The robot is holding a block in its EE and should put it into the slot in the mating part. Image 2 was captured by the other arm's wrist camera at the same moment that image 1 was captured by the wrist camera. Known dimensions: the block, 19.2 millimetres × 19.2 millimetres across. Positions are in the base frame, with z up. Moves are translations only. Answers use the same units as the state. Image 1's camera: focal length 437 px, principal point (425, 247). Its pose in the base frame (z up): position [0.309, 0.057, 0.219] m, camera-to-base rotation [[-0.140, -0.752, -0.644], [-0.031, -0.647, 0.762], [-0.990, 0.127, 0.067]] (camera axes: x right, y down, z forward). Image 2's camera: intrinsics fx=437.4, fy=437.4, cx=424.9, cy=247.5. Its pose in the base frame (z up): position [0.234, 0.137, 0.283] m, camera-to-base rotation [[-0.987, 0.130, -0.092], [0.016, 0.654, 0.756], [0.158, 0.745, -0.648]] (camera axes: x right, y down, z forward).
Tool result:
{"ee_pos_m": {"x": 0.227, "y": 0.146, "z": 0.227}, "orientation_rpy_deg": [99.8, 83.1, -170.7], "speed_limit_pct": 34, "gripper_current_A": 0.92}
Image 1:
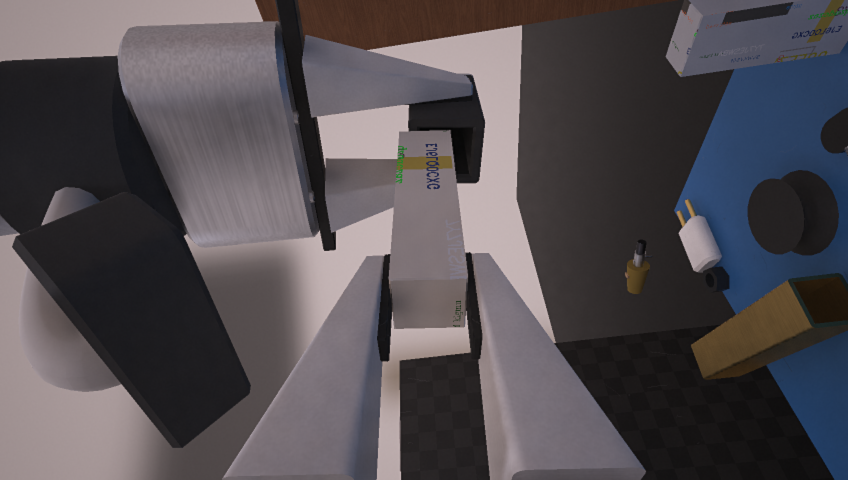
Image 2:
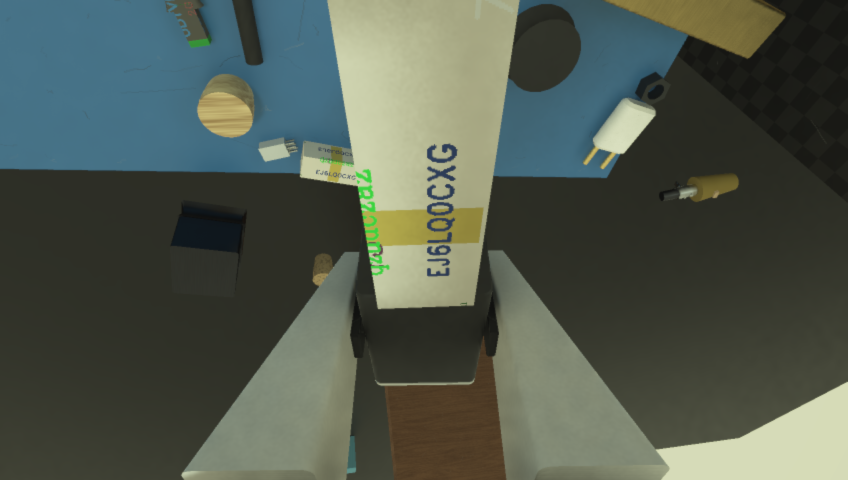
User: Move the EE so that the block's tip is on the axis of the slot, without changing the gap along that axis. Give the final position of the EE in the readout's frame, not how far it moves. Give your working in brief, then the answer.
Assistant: Now at {"x": 0.227, "y": 0.146, "z": 0.227}
Move by {"x": -0.001, "y": 0.000, "z": -0.008}
x: 0.227 - 0.001 = 0.226
y: 0.146 + 0.000 = 0.146
z: 0.227 - 0.008 = 0.219
Answer: {"x": 0.226, "y": 0.146, "z": 0.219}
